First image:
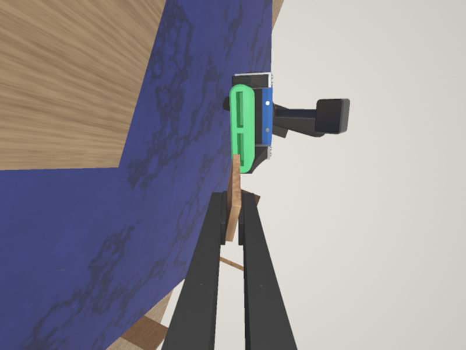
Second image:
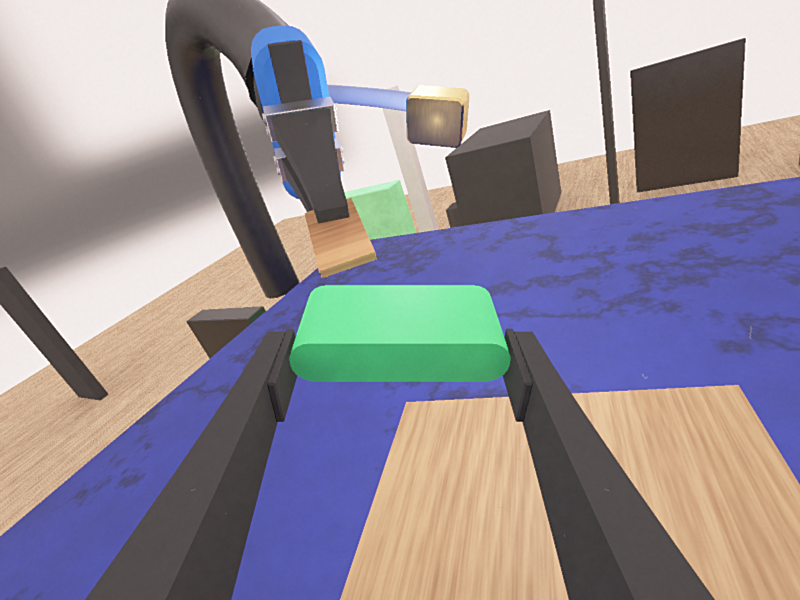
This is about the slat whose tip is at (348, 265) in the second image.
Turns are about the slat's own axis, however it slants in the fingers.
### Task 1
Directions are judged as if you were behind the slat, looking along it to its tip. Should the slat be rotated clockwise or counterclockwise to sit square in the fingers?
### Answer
counterclockwise
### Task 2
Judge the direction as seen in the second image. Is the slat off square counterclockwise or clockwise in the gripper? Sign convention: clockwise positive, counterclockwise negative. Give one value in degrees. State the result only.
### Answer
-8.3
